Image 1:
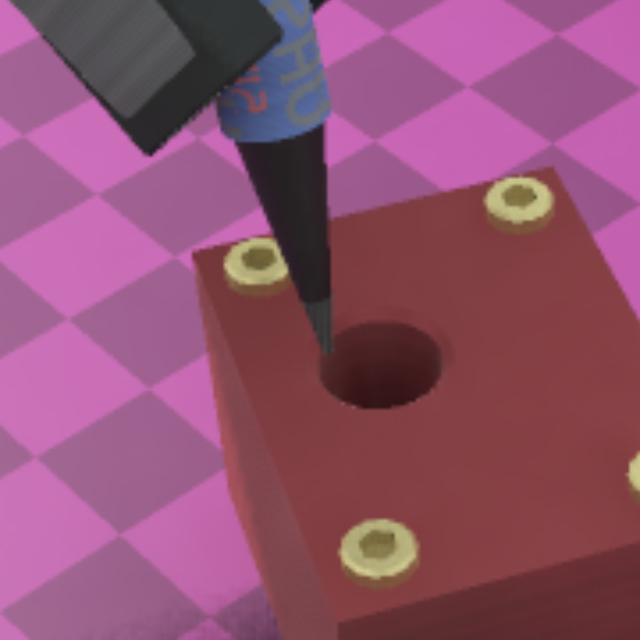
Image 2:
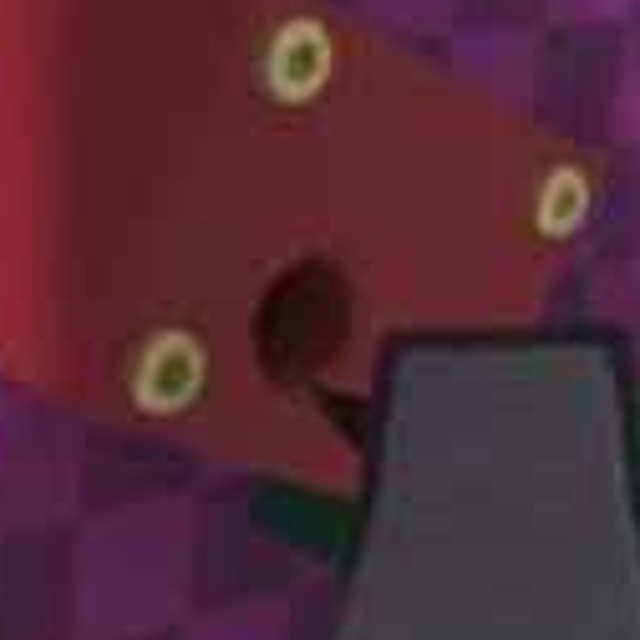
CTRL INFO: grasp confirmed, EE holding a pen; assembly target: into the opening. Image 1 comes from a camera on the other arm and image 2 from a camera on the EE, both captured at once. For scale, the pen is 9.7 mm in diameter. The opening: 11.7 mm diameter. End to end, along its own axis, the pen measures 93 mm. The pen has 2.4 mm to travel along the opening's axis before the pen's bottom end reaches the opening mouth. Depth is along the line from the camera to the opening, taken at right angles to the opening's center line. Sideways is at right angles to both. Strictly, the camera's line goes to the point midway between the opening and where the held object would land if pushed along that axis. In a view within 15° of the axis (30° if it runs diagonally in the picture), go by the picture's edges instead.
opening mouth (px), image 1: (379, 356)
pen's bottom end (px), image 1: (328, 350)
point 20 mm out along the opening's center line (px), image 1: (367, 185)
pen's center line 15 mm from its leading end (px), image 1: (294, 199)
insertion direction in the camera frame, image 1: [0.02, 0.61, 0.79]
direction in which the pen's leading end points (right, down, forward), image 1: [0.16, 0.79, 0.59]
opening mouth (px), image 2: (310, 325)
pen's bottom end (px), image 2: (309, 389)
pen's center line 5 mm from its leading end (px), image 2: (337, 406)
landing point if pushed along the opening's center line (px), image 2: (289, 380)
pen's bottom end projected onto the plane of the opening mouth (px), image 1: (330, 370)
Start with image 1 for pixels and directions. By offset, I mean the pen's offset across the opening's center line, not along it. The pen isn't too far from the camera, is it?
No, it isn't.
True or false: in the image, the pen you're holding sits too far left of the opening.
True
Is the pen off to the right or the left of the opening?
It's off to the left.
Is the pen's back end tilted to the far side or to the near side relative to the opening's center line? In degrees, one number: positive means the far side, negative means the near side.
16
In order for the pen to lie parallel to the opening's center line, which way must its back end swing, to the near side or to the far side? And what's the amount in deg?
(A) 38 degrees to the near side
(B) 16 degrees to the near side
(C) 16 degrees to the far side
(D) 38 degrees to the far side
B
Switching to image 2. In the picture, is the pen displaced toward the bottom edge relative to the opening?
Yes
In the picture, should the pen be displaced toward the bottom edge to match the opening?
No
